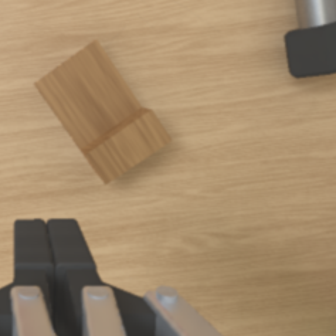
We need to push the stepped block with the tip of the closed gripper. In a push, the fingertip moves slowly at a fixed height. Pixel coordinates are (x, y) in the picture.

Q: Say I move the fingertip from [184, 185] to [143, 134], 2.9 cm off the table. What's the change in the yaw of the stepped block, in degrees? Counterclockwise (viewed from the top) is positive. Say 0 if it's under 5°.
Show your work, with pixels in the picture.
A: In the picture, it goes mostly up.
The center of mass is at [105, 121]. Projected to the push's height, it's at [110, 123].
The push's line passes right of the center of mass.
Pushing up, right of the center of mass, turns it counterclockwise.
Answer: 13
